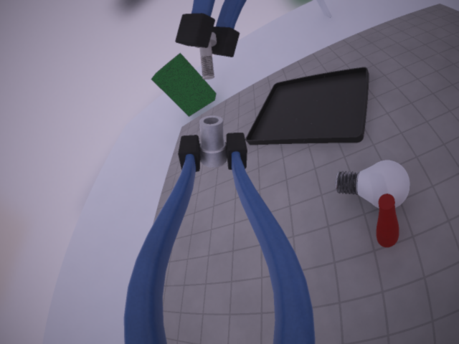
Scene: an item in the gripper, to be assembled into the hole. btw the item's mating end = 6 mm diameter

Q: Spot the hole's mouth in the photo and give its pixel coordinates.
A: (211, 120)

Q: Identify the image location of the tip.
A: (208, 78)

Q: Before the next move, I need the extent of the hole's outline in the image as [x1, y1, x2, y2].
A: [203, 117, 218, 124]

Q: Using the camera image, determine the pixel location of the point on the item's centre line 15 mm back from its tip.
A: (205, 49)

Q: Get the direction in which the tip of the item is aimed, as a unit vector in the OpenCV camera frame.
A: [0.11, 0.98, 0.16]

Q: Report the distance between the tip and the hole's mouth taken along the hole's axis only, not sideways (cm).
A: 1.98 cm

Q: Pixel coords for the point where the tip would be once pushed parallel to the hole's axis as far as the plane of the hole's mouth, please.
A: (210, 114)

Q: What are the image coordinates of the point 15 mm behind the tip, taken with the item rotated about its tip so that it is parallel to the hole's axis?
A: (206, 47)

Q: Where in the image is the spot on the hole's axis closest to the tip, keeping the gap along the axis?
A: (208, 82)

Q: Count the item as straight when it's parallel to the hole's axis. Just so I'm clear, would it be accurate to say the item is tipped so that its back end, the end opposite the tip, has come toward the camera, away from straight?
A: No

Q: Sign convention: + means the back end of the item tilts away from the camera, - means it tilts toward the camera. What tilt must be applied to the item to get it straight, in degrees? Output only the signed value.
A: -31

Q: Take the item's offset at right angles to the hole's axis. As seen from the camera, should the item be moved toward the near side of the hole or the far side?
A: near

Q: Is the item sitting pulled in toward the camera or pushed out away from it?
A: Pushed out away from the camera, 6.9 mm.
